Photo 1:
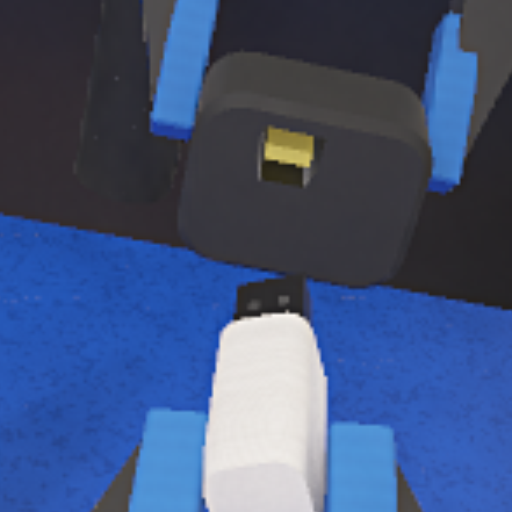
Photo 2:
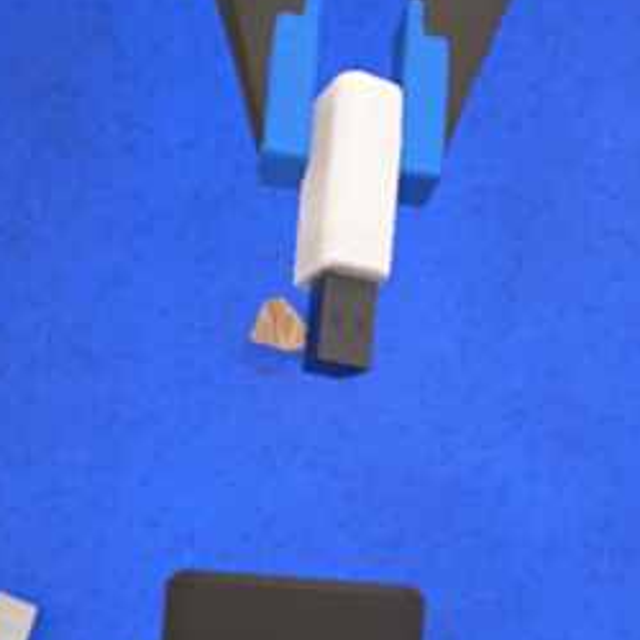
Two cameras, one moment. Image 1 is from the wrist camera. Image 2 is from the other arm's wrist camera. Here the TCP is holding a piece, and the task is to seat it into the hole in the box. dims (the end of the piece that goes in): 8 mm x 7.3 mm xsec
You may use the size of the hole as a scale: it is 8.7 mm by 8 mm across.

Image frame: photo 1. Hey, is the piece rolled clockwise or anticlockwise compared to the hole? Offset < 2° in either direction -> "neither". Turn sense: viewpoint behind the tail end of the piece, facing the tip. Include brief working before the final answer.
Across its tip, its midline runs from (245, 309) to (311, 297)
Matched to the hole, that would run from (245, 296) to (310, 309)
So it's rolled about 26° anticlockwise
Answer: Anticlockwise

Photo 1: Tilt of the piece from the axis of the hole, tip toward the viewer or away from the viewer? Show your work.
Tip at (278, 303)
30 mm back along its center line: (265, 465)
If it were straight, that would be at (268, 473)
The difference has a component of 8.1 px toward the viewer
At about 7.62 px/mm, that's 8.1 / 7.62 = 1.1 mm
Its tail end leans asin(1.1 / 30) = 2° that way, so its tip points away from the viewer
Answer: Away

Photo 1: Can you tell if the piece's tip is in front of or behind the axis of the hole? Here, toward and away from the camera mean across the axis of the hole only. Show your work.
Photo 1: tip at (278, 303), hole at (288, 158)
Photo 2: tip at (331, 371), hole at (321, 580)
Let g be the gap along the axis, d the offset away from photo 1's camera, and s the offset to the right in photo 1
s ≈ -0.3 mm
In photo 1 it looks 17.1 mm out along the axis: 0.45 g + 0.89 d = 17.1
In photo 2 it looks 28.6 mm out along the axis: 1.0 g - 0.04 d + 0.01 s = 28.6
Solving: g = 28.8 mm, d = 4.7 mm
Answer: Behind
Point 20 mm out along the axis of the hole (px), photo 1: (284, 232)
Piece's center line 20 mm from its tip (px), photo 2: (344, 224)
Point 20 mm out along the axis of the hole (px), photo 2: (332, 428)
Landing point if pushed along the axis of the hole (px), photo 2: (316, 581)
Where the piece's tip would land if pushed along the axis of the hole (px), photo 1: (284, 187)
